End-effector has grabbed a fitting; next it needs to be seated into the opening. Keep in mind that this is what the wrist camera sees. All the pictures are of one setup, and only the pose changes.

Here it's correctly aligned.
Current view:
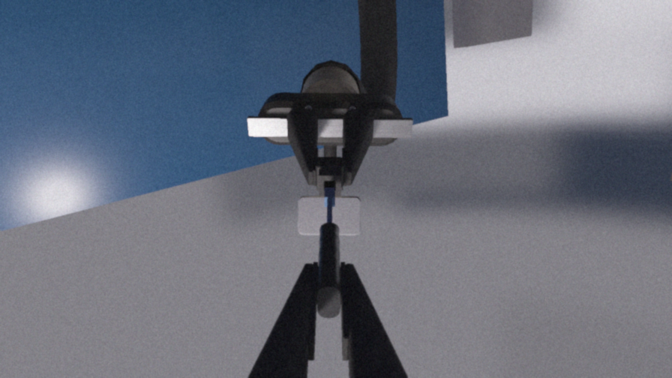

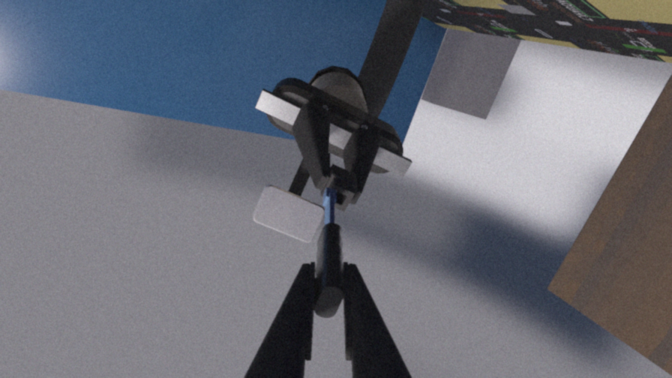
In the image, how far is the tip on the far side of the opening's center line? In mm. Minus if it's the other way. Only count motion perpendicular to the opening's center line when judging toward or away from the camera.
-3.8
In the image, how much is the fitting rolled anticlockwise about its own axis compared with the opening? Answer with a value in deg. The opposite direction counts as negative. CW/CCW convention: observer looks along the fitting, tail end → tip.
7
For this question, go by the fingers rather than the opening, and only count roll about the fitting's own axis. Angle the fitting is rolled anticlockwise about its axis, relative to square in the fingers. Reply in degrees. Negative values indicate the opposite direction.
-18
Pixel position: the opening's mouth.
(339, 198)
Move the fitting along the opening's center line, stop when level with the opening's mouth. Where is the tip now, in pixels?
(329, 192)

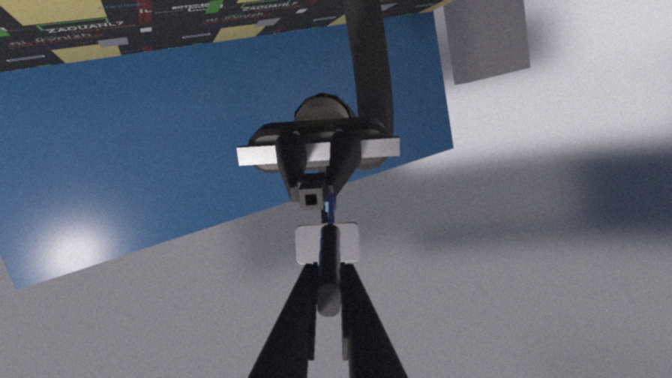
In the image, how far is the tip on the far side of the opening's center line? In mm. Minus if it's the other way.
-3.2
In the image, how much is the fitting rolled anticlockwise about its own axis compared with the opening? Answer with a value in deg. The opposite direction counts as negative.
-4
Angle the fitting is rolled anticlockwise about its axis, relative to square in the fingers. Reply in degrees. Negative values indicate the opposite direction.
0
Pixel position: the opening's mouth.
(311, 199)
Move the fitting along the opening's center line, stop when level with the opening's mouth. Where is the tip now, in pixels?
(331, 196)

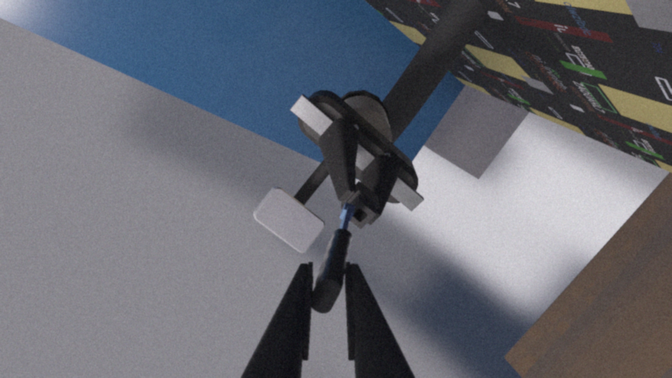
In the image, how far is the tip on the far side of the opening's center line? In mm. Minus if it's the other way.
-4.3
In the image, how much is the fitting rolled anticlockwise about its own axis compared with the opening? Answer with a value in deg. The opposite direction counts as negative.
17
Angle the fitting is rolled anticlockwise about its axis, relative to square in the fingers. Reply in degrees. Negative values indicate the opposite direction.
-23
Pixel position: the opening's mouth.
(359, 215)
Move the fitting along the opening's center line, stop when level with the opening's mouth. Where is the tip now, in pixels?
(348, 207)

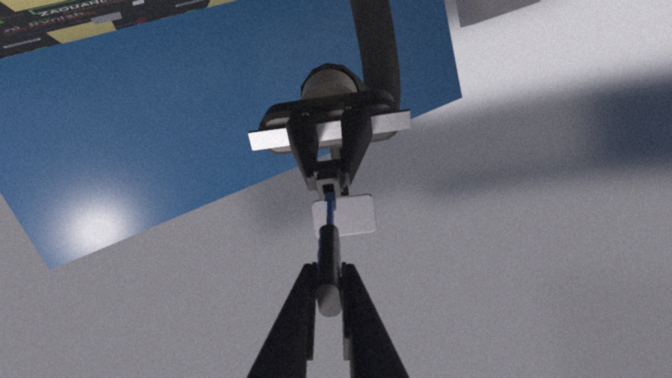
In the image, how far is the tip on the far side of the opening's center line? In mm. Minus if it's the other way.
-0.5
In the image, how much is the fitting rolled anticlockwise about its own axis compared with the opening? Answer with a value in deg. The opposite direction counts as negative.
-1
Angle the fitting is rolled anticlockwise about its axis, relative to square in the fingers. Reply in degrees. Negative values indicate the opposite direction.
8
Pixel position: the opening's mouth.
(328, 189)
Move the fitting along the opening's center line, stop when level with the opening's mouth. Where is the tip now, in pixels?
(330, 188)

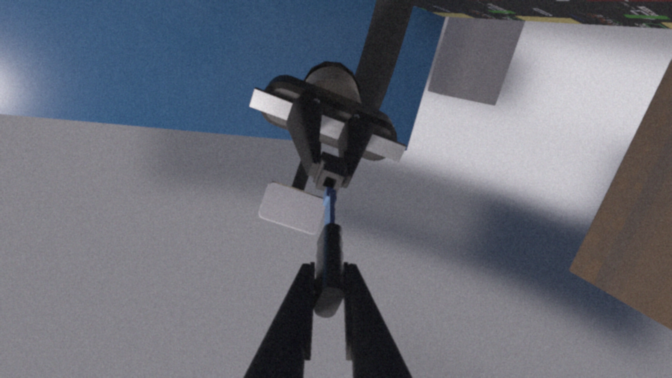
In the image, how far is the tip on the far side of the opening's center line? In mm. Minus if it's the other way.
-0.2
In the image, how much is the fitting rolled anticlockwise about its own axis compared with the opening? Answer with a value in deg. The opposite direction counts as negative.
0
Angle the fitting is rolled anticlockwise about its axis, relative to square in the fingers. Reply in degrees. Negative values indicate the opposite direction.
-21
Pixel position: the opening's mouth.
(329, 182)
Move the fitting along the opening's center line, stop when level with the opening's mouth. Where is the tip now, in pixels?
(329, 182)

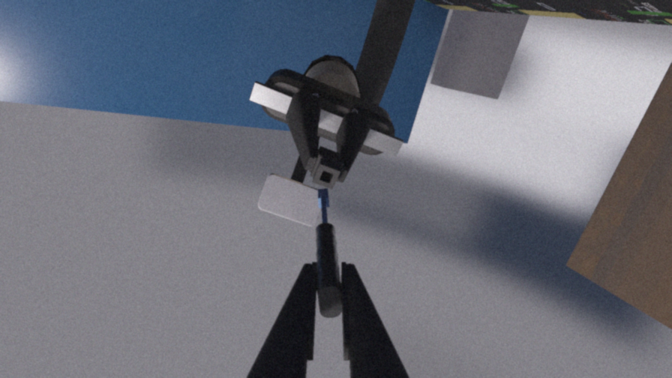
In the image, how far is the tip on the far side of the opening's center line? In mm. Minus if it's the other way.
0.0
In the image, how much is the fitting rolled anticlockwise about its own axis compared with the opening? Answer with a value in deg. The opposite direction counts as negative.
26
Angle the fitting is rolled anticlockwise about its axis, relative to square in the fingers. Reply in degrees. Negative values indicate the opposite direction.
4
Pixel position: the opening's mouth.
(326, 177)
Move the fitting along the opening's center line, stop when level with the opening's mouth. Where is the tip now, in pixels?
(324, 177)

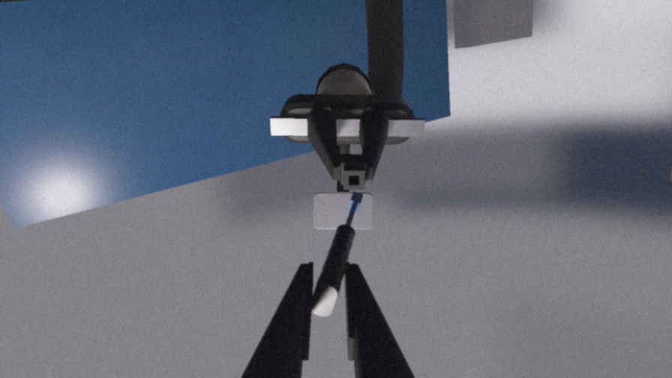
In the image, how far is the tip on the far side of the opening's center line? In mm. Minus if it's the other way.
-3.5
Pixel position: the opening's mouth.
(354, 180)
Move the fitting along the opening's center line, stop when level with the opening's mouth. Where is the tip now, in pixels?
(354, 175)
